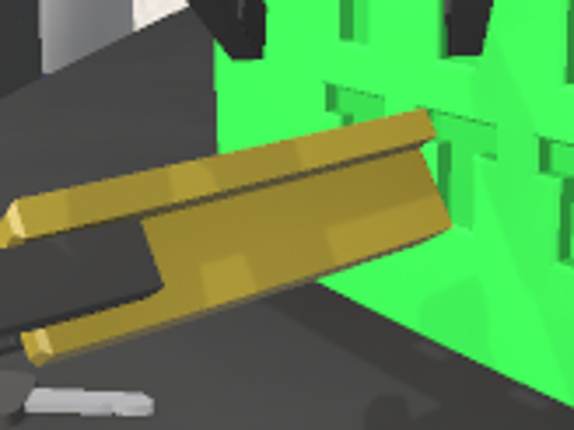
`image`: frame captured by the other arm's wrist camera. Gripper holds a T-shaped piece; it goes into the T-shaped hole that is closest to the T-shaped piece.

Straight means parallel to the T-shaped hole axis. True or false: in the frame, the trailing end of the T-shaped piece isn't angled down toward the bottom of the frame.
False
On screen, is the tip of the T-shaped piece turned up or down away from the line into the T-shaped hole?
up
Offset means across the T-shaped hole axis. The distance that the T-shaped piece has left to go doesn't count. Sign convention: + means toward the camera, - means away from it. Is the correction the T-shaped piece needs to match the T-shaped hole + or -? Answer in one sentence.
The correction is -.
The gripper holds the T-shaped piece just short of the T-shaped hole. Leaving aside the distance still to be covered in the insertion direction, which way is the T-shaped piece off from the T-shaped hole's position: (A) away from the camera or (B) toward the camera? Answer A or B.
B
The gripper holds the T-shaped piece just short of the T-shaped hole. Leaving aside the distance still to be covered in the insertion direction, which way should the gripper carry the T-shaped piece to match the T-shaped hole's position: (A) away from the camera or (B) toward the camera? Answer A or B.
A
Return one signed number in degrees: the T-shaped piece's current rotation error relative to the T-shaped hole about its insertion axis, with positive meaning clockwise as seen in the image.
-33.9
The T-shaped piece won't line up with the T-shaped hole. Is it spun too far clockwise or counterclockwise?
It's spun 33.9° too far counterclockwise.
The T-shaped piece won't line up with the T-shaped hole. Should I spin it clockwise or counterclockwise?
Spin it 33.9° clockwise.
